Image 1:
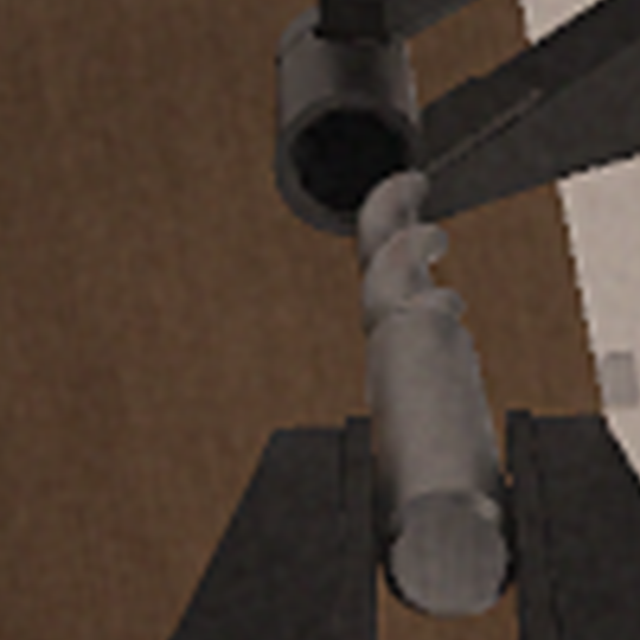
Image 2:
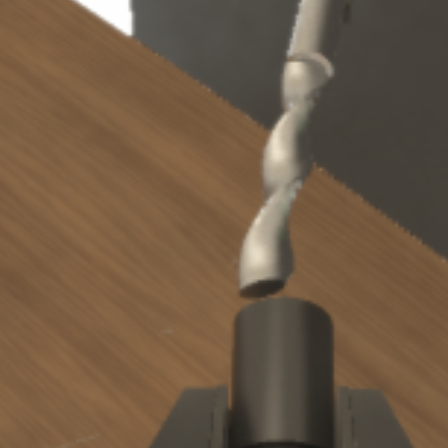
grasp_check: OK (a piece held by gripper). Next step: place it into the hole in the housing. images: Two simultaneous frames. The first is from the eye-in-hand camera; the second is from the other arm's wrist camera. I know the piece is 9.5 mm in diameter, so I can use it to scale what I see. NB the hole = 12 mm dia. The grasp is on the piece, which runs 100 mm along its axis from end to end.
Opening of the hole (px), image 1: [349, 165]
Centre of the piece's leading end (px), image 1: [396, 207]
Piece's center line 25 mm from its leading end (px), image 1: [405, 266]
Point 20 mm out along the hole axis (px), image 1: [355, 234]
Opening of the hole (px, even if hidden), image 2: [283, 326]
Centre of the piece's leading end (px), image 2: [261, 289]
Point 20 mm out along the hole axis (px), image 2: [284, 234]
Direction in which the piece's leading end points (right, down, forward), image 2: [-0.13, 0.87, -0.48]
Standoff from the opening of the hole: 4 mm
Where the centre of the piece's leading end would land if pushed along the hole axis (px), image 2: [261, 309]
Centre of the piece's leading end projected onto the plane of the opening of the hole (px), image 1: [394, 193]
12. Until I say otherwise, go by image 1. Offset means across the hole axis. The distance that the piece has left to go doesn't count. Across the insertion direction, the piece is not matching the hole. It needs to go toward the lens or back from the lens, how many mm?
Toward the lens, 4 mm.
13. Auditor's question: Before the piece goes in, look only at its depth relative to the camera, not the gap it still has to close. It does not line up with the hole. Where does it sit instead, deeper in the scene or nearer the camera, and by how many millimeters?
Deeper in the scene, 4 mm
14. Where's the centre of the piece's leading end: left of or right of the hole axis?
Right
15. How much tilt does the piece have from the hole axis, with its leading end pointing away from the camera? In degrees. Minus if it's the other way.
8.2
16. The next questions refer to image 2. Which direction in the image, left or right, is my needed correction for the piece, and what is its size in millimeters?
Right, 4 mm
